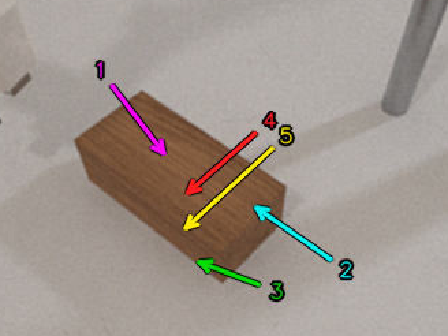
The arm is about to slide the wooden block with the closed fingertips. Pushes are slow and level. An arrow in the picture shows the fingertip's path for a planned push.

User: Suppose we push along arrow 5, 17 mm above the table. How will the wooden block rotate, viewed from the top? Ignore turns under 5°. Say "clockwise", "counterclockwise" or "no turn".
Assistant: clockwise
